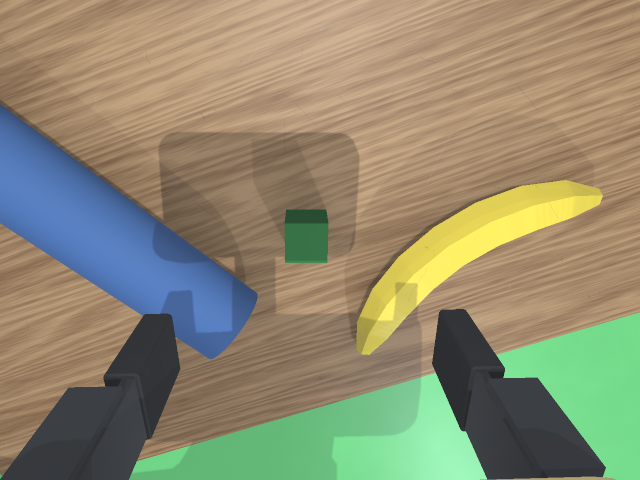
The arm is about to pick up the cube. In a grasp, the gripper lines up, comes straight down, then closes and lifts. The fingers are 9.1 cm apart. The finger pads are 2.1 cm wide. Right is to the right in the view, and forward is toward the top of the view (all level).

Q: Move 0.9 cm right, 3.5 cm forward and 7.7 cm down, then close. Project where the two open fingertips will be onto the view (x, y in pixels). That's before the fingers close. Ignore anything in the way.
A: [231, 187] and [415, 186]

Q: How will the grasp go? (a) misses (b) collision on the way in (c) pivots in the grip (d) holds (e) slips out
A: a

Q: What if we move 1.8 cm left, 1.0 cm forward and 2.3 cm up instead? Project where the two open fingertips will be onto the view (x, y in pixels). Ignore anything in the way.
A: [84, 364] and [400, 358]

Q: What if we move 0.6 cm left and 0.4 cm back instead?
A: [160, 352] and [416, 347]

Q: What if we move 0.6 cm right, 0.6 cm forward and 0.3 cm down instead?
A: [195, 321] and [451, 317]

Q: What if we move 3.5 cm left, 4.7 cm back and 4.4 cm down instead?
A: [143, 368] and [328, 364]

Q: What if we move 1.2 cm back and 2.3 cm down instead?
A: [196, 331] and [415, 327]

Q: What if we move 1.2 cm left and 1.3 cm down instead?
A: [155, 321] and [394, 318]

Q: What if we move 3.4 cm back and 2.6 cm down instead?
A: [204, 370] and [409, 366]
